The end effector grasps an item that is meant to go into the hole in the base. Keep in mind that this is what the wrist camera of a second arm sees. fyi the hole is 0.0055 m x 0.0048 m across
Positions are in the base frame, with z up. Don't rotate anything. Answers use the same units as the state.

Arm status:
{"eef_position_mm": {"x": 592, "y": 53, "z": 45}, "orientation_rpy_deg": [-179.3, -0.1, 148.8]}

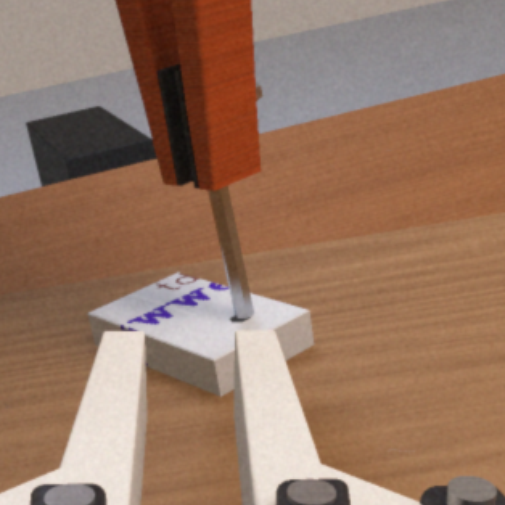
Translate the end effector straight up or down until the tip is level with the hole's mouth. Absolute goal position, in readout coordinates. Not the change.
{"x": 592, "y": 53, "z": 45}
